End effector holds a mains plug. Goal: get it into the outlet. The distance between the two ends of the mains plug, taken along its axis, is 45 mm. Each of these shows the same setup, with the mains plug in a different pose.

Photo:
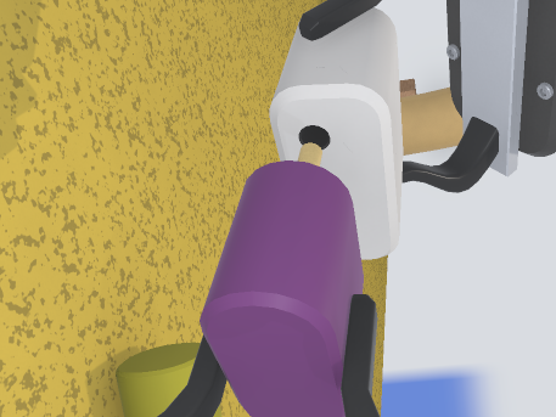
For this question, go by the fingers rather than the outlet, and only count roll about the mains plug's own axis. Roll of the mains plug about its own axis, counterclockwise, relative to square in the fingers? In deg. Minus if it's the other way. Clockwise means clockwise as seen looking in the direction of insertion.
0
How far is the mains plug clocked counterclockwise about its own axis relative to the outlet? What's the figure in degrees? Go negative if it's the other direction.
0
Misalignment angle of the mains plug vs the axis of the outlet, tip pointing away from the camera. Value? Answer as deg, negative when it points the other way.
0
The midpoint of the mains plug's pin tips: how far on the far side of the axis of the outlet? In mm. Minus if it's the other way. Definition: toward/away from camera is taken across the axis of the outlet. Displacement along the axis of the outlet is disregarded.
0
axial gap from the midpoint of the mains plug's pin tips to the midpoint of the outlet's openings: 4 mm

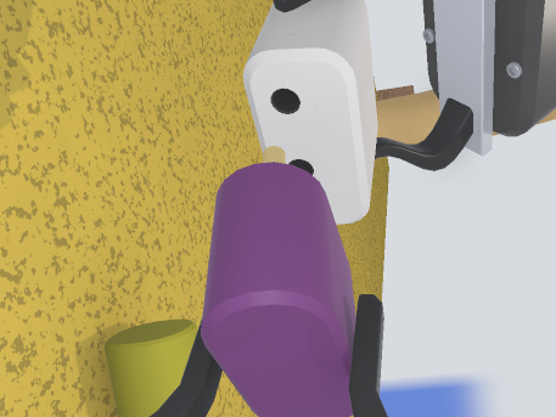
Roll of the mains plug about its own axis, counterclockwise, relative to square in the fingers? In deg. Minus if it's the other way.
6
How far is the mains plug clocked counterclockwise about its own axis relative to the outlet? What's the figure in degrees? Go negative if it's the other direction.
6
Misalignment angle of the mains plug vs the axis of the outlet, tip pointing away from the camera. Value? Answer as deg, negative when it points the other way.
3
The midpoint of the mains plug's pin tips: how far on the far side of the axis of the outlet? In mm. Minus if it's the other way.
1
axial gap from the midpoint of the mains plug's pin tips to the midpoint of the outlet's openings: 16 mm

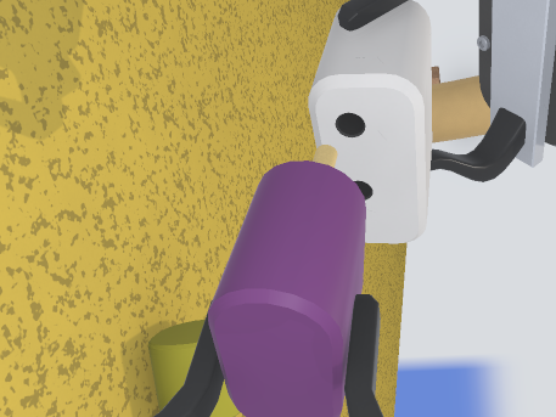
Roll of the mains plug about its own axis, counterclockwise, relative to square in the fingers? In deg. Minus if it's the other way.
-7
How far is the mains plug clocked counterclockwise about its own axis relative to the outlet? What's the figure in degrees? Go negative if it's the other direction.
-7
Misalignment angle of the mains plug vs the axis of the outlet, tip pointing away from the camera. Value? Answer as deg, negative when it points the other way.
2
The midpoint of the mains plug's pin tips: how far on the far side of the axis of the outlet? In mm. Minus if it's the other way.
0
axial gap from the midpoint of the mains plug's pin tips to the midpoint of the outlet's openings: 11 mm
